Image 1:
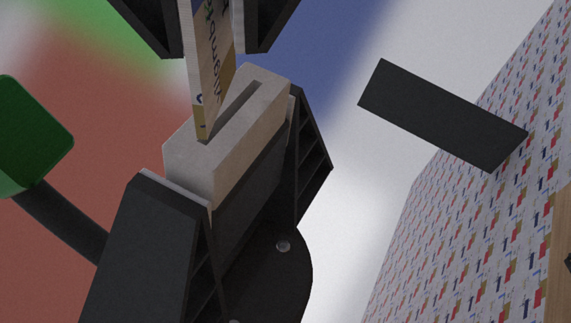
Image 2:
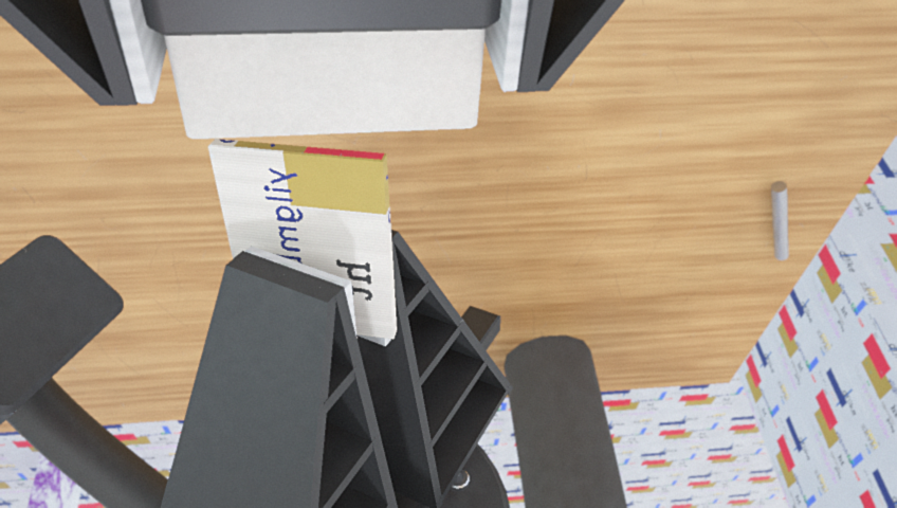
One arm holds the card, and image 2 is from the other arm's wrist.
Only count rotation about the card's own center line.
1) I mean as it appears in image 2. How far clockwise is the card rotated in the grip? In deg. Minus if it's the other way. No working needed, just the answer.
-17.9
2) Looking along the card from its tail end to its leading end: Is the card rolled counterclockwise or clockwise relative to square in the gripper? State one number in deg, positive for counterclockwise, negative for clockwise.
-17.9
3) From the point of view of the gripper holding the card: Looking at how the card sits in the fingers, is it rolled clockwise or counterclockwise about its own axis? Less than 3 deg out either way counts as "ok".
Clockwise
